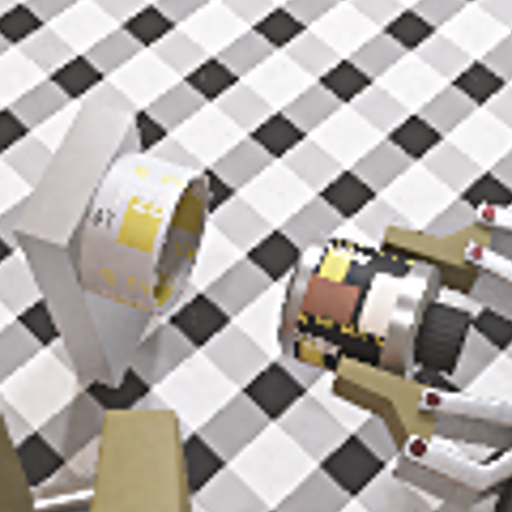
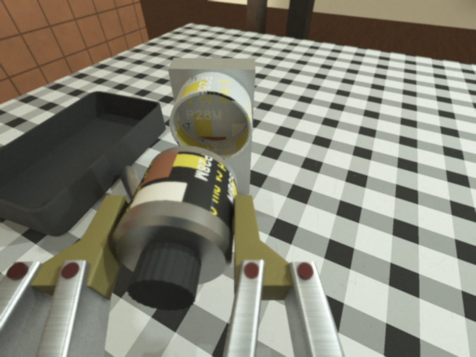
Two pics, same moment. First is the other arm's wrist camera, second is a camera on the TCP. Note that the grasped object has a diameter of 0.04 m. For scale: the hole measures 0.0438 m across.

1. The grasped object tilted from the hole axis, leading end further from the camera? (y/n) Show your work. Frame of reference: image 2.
If it were straight, the grasped object would be seen about 47° from end-on
It's seen about 43° from end-on
Its back end leans 47 - 43 = 4° nearer to the camera, so its leading end points further from the camera
Final answer: Yes
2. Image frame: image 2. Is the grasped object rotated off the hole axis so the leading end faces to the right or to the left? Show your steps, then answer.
Leading end at (193, 180)
50 mm back along its center line: (163, 289)
If it were straight, that would be at (170, 295)
The difference has a component of 7.4 px to the left
At about 3.33 px/mm, that's 7.4 / 3.33 = 2.2 mm
Its back end leans asin(2.2 / 50) = 3° that way, so its leading end points to the right
Final answer: Right
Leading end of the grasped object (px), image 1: (299, 293)
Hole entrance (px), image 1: (182, 245)
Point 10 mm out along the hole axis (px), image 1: (211, 255)
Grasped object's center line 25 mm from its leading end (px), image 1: (375, 317)
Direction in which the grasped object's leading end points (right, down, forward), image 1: [-0.93, -0.30, 0.21]
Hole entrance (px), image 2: (210, 130)
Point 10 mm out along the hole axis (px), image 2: (209, 141)
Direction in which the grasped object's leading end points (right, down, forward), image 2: [0.05, -0.65, 0.76]
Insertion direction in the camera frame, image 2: [0.02, -0.71, 0.70]
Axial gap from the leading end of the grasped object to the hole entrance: 40.8 mm
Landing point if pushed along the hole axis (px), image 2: (204, 129)
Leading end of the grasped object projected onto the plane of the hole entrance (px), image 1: (177, 253)
